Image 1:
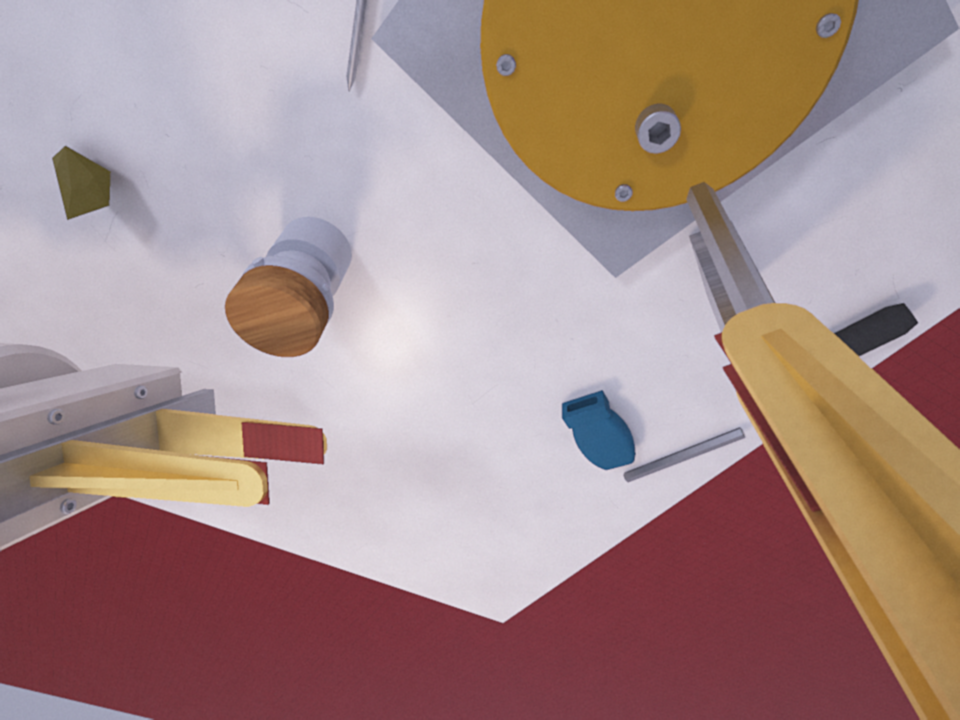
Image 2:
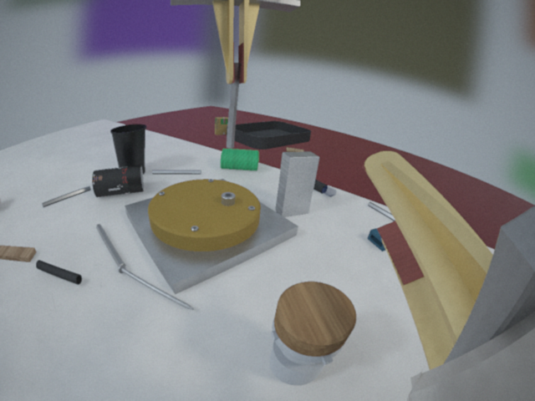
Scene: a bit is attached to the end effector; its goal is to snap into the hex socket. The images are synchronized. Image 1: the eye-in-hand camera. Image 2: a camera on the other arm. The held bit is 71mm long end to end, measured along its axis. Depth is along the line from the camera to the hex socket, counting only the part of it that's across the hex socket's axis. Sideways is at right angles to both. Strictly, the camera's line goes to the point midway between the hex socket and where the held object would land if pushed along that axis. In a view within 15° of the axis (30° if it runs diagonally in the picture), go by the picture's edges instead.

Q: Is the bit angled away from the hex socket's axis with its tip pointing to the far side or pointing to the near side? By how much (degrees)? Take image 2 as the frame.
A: 0°
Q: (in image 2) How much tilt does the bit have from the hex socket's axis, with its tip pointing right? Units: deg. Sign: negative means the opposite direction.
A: -1
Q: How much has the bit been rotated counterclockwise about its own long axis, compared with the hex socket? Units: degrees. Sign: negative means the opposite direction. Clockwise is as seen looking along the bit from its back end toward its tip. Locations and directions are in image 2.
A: -20
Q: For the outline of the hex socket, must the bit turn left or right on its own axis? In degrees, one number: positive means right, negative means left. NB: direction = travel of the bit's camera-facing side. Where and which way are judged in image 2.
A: 20
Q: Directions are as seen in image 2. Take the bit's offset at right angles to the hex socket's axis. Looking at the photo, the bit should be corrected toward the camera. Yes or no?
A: Yes
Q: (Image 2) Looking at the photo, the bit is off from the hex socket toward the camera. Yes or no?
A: No
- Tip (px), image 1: (699, 193)
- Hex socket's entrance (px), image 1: (659, 133)
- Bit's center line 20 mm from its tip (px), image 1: (719, 234)
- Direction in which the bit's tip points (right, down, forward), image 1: [0.08, -0.67, 0.74]
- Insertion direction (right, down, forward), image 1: [0.09, -0.66, 0.75]
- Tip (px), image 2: (230, 147)
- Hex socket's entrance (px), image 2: (228, 195)
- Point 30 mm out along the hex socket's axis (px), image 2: (229, 163)
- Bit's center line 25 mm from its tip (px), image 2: (232, 118)
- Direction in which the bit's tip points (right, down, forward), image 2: [-0.11, 0.87, 0.47]
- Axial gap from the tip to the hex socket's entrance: 43.5 mm
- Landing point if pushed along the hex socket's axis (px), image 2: (228, 193)
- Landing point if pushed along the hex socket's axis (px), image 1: (669, 131)
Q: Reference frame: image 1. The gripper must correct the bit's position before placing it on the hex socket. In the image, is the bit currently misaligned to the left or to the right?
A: To the right
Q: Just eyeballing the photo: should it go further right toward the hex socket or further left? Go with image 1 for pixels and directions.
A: It should go further left.
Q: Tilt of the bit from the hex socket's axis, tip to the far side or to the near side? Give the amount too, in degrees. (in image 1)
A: Near side, 1°
